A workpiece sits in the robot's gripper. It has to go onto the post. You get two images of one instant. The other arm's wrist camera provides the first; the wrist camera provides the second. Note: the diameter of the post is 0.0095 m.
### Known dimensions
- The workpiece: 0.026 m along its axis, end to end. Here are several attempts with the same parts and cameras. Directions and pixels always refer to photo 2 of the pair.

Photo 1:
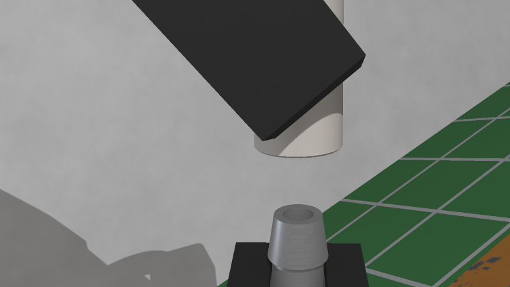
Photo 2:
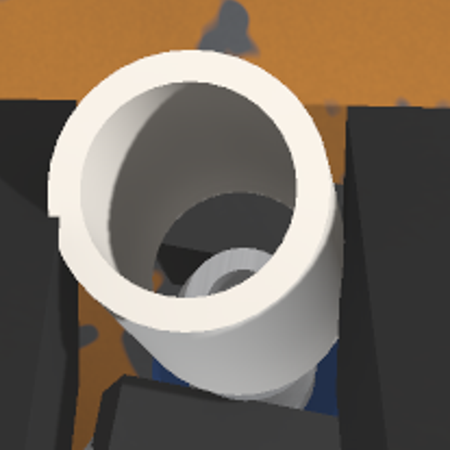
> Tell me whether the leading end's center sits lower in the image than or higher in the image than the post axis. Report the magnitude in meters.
0.000 m

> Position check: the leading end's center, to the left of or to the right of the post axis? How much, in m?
0.000 m
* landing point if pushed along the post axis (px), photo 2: [243, 308]

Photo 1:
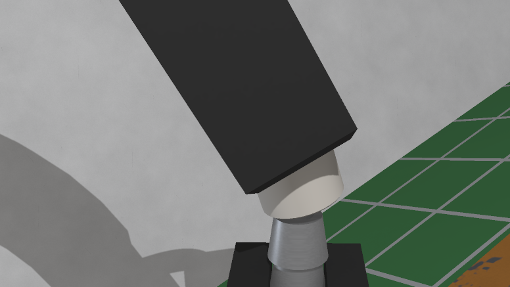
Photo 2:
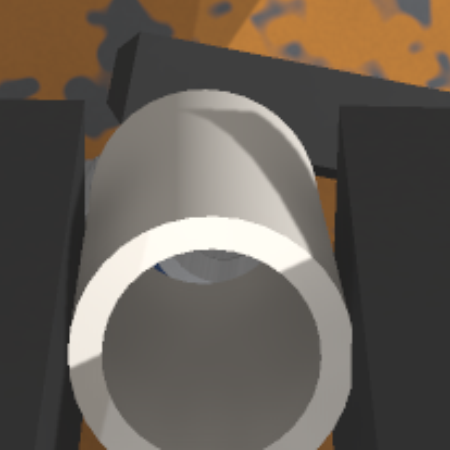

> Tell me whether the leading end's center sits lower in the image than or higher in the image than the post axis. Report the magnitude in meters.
higher, 0.001 m

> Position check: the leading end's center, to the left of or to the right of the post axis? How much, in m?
left, 0.001 m
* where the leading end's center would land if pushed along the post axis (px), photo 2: [203, 200]

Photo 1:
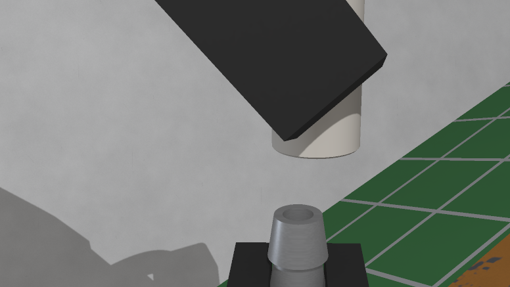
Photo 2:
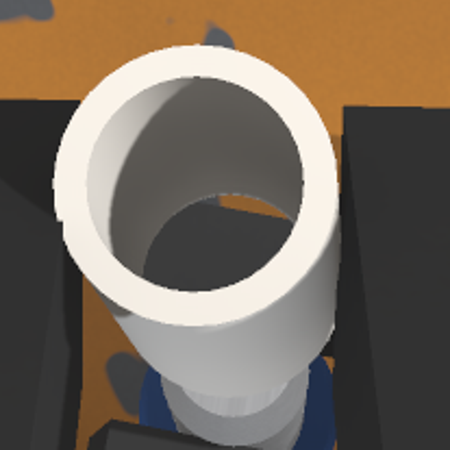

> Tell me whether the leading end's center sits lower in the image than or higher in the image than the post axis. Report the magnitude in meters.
higher, 0.003 m

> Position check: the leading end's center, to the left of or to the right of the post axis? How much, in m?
0.000 m
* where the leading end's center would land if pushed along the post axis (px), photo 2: [232, 311]
